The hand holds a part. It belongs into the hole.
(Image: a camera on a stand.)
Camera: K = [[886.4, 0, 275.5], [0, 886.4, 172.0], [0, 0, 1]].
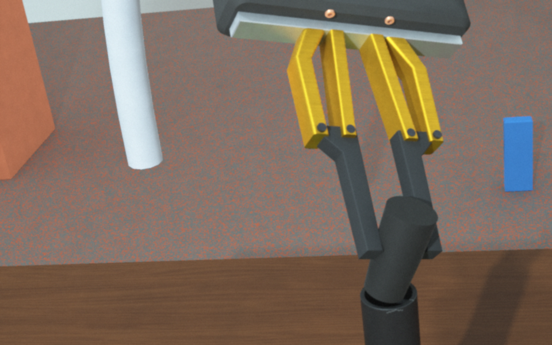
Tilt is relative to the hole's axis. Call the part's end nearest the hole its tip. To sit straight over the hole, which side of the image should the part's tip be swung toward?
Right

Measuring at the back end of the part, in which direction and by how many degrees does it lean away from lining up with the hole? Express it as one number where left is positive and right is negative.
-20°

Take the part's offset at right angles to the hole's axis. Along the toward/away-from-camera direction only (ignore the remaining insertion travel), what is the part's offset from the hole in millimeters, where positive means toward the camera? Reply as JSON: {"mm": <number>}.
{"mm": 4}
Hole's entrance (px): [388, 292]
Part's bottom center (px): [383, 289]
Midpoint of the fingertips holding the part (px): [400, 255]
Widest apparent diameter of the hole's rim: 48 px
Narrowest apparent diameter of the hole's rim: 27 px
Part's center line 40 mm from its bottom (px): [408, 219]
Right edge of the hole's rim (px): [412, 291]
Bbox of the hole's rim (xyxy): [364, 279, 412, 306]
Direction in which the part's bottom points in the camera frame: [-0.22, 0.85, 0.47]
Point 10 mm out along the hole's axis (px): [386, 275]
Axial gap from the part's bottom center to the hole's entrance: 4 mm
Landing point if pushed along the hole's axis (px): [384, 297]
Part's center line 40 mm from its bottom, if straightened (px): [377, 216]
